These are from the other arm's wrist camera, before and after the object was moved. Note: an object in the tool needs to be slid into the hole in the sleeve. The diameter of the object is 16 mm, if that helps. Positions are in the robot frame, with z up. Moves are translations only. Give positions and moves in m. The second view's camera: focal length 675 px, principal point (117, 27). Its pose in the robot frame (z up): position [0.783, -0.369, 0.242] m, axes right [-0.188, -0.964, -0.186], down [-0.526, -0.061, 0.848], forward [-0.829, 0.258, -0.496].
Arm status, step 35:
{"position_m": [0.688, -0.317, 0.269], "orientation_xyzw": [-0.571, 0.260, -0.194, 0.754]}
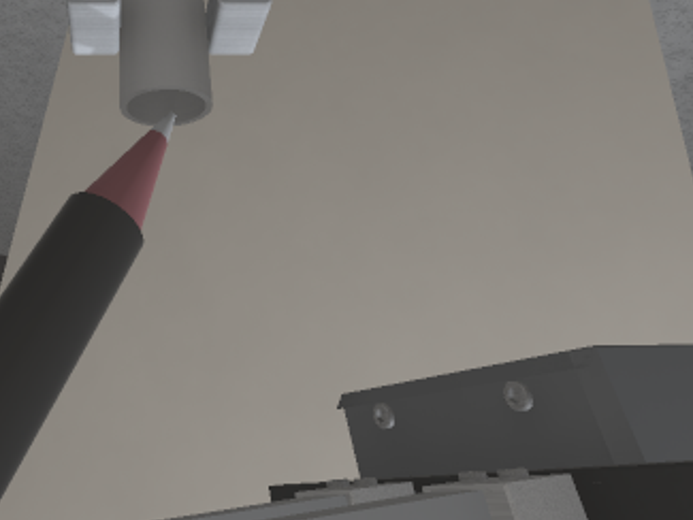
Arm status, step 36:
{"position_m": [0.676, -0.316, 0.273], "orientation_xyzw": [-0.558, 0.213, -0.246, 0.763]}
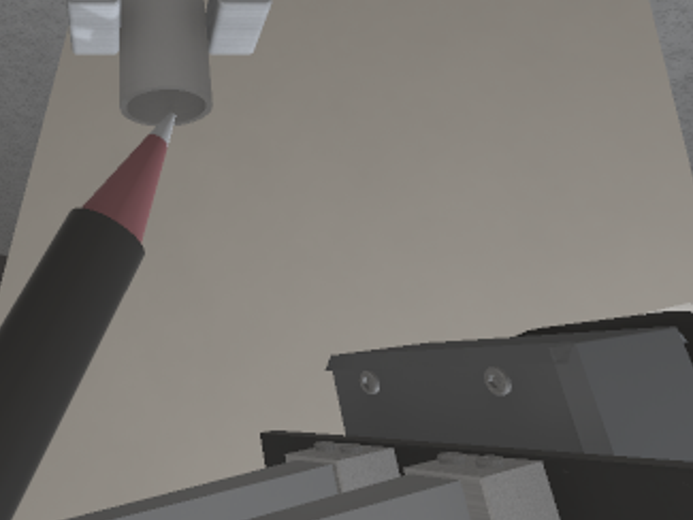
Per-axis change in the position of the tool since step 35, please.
[-0.012, 0.001, 0.004]
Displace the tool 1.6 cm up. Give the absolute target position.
[0.676, -0.316, 0.289]
